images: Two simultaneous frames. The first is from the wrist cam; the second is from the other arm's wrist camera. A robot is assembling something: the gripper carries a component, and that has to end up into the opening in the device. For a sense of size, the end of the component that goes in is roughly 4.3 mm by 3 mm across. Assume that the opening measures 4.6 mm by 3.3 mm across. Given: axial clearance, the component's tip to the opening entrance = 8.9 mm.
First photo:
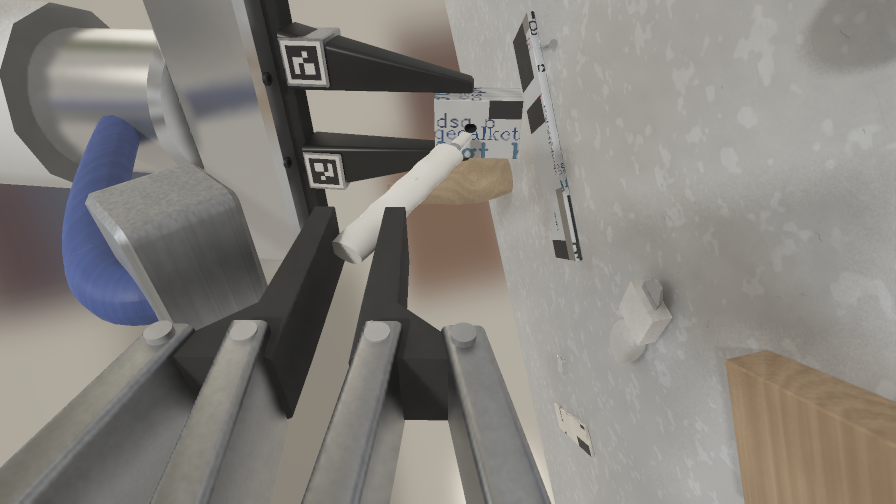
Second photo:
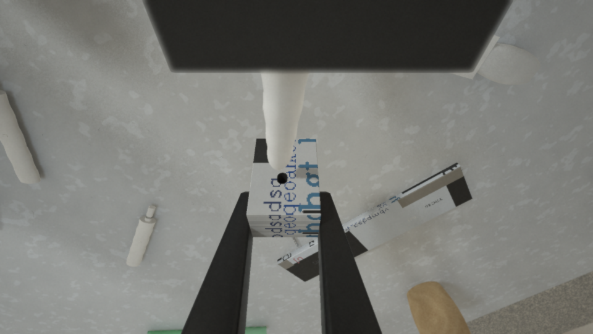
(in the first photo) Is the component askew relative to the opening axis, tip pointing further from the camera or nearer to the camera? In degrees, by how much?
6 degrees nearer

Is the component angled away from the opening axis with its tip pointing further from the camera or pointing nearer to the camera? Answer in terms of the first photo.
Nearer

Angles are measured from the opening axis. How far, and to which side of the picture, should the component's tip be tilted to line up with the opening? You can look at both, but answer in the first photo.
24° to the left

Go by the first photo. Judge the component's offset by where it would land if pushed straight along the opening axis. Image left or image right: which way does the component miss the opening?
Image left

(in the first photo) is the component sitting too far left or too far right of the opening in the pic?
too far left

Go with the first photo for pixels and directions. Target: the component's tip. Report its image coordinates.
(466, 136)

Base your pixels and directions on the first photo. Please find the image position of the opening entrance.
(470, 128)

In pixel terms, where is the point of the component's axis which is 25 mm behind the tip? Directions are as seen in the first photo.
(433, 168)

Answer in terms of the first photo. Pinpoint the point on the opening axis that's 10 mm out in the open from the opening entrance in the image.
(469, 138)

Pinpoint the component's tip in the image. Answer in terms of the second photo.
(279, 163)

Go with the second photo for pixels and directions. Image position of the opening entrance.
(282, 178)

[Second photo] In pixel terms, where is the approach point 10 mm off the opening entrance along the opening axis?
(281, 158)

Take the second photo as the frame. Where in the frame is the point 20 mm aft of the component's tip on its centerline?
(280, 141)

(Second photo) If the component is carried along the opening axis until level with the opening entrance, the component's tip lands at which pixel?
(280, 181)

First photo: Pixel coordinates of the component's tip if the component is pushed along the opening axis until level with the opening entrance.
(467, 126)
